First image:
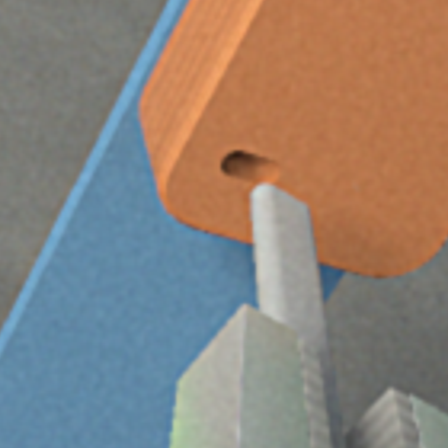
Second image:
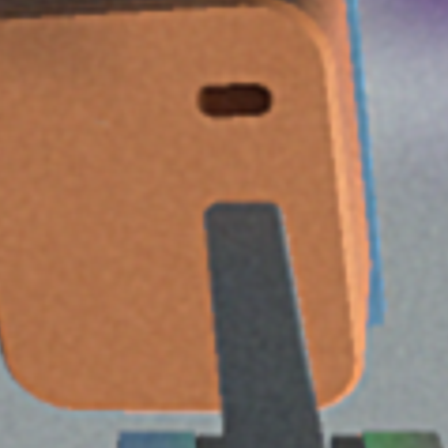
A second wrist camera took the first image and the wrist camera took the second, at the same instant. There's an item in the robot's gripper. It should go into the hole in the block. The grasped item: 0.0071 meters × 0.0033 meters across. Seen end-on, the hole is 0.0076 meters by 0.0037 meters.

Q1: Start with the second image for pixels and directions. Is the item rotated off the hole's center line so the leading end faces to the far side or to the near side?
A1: Far side

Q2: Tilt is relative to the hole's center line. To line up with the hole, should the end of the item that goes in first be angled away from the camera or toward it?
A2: toward

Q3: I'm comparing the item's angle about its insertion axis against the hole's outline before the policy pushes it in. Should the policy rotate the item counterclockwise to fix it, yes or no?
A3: Yes.

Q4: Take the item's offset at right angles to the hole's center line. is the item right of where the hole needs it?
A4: yes

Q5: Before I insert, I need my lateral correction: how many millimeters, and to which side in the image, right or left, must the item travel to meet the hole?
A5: 3 mm, left

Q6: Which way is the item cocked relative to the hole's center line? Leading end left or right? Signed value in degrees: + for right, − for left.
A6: -10

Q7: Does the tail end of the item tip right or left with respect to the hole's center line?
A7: Right

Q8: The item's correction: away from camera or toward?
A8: Toward the camera.

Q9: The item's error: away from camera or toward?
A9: Away from the camera.
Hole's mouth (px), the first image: (250, 168)
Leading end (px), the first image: (280, 205)
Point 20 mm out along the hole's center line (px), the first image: (292, 279)
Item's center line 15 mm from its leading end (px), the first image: (290, 292)
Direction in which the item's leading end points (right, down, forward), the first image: [0.00, -0.43, 0.90]
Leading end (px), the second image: (243, 216)
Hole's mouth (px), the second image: (234, 100)
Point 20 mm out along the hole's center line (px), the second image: (205, 216)
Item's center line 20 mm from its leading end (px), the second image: (261, 353)
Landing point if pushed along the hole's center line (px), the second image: (259, 138)
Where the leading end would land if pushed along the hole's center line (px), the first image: (253, 134)
